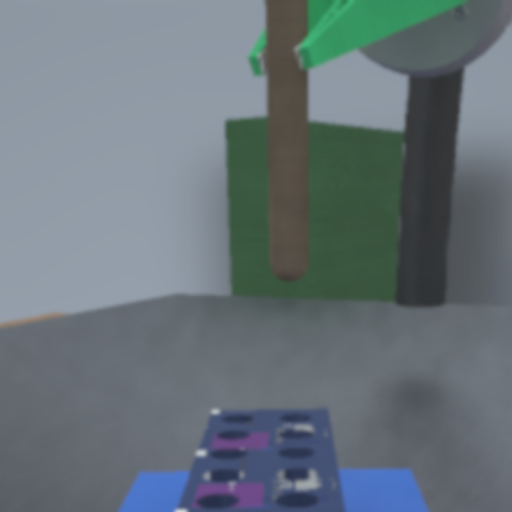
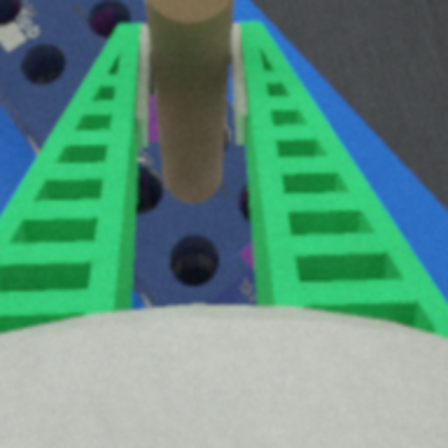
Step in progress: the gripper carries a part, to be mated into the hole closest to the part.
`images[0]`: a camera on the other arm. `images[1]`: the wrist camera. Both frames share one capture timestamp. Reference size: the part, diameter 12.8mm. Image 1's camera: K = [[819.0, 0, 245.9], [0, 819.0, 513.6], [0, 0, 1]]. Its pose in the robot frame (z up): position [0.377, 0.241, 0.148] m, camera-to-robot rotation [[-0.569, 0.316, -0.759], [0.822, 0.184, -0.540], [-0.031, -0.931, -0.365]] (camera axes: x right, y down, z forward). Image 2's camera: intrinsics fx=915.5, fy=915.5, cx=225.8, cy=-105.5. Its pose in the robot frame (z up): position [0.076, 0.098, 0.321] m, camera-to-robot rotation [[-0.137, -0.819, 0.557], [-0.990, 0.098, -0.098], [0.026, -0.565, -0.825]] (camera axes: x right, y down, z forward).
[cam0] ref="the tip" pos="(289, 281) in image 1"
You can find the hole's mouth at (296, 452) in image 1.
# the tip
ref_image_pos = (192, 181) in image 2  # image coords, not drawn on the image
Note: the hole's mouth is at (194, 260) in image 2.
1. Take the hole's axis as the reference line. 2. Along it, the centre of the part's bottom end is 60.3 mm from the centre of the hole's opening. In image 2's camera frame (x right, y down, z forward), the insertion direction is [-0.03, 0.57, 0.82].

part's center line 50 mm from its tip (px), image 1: (287, 115)
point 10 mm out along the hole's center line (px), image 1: (296, 426)
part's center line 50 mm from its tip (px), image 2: (191, 92)
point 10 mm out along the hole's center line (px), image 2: (194, 251)
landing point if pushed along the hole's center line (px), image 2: (193, 248)
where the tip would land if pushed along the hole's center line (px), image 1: (291, 454)
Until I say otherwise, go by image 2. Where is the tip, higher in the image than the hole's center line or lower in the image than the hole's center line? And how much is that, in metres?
higher, 0.0030 m
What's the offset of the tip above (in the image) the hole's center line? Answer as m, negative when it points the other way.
0.0030
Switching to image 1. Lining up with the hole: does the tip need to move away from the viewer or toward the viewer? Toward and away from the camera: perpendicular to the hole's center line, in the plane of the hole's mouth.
away
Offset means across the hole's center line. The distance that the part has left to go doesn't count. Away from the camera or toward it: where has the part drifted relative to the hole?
Toward it
